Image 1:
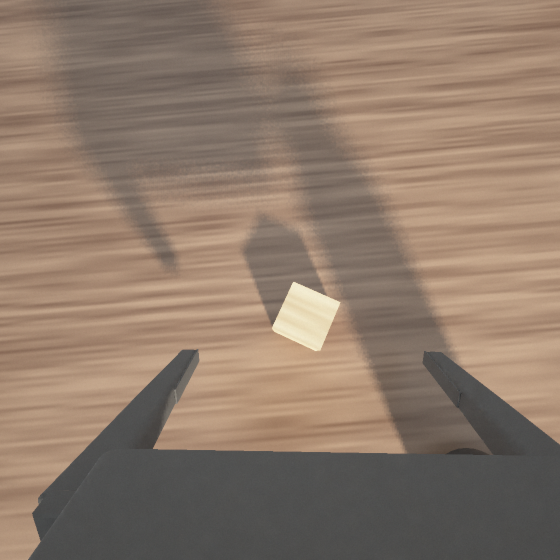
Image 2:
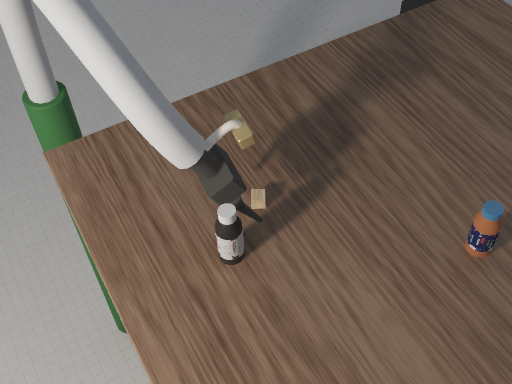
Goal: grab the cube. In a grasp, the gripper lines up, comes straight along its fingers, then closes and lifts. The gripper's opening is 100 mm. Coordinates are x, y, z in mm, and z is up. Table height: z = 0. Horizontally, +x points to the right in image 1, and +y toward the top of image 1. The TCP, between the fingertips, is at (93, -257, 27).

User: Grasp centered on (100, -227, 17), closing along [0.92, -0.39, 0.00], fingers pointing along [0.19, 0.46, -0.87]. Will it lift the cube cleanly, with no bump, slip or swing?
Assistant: Yes
